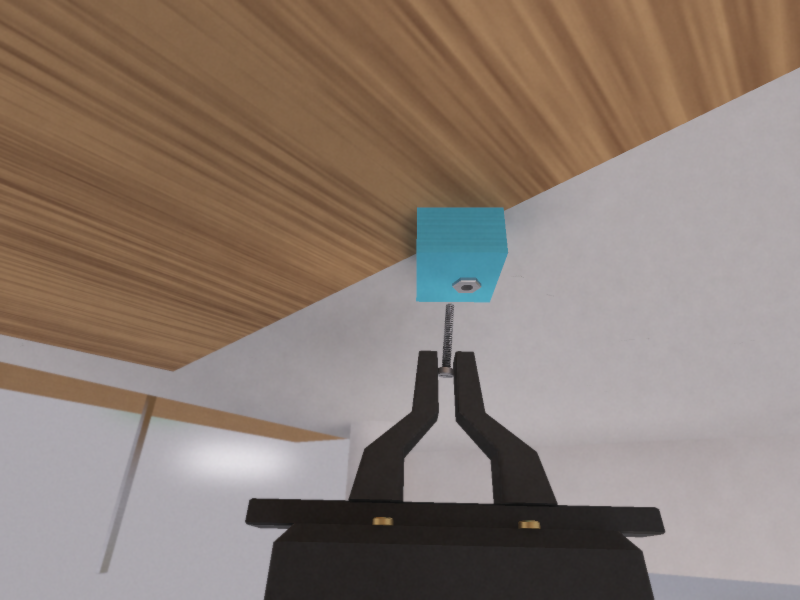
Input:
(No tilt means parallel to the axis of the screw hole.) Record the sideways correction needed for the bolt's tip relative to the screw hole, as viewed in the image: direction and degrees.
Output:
Left, 5°
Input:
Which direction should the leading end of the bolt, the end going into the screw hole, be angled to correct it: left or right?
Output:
left
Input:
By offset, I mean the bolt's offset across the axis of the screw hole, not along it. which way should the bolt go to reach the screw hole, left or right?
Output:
right
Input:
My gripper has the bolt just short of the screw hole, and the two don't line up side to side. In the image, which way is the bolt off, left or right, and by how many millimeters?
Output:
Left, 6 mm
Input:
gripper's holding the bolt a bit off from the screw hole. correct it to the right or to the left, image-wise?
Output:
to the right
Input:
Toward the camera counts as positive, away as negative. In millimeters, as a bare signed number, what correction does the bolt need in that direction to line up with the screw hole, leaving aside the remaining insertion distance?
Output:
-6
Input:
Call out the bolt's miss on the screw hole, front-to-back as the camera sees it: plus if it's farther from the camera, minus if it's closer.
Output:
-6 mm
